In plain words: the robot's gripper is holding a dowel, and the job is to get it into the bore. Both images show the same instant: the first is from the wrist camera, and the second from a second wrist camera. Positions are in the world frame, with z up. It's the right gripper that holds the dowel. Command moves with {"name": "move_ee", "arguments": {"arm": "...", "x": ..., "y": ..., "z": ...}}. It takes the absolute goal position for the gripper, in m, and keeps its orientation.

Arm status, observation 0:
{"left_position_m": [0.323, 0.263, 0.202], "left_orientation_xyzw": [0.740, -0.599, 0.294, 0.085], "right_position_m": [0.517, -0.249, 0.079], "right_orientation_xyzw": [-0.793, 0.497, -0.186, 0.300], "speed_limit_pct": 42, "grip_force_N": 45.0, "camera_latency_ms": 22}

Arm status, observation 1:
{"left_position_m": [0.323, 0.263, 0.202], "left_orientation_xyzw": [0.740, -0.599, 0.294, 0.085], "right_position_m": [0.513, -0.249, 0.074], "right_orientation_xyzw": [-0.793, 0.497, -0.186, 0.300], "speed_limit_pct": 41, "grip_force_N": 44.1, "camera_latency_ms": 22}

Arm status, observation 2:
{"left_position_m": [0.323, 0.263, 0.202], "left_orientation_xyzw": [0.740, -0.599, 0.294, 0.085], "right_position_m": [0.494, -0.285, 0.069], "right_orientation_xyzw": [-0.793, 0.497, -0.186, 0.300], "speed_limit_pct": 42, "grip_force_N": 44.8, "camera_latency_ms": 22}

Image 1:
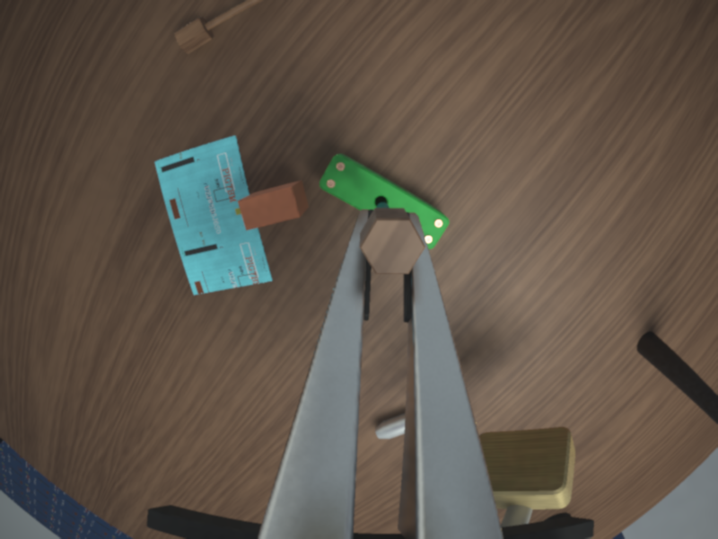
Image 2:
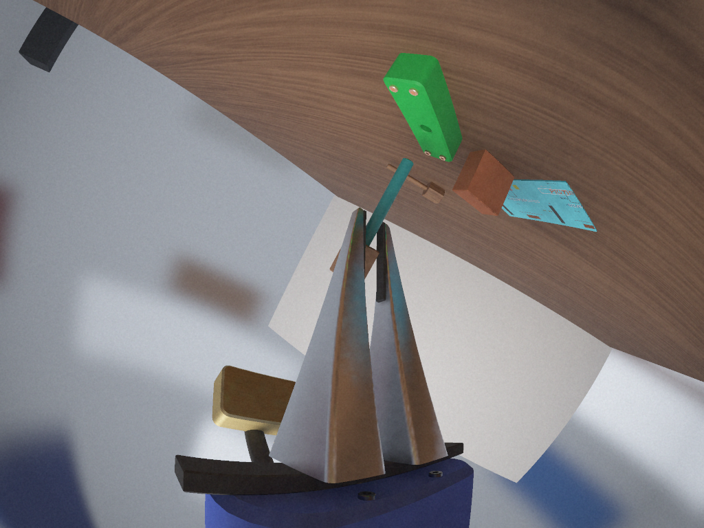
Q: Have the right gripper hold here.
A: {"name": "move_ee", "arguments": {"arm": "right", "x": 0.494, "y": -0.285, "z": 0.069}}
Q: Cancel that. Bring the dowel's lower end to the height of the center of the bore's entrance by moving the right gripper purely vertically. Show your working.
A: Now at [0.494, -0.285, 0.069]
Move by [0.000, 0.000, -0.019]
x: 0.494 + 0.000 = 0.494
y: -0.285 + 0.000 = -0.285
z: 0.069 - 0.019 = 0.050
=> {"name": "move_ee", "arguments": {"arm": "right", "x": 0.494, "y": -0.285, "z": 0.050}}
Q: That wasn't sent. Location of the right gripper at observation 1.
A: [0.513, -0.249, 0.074]
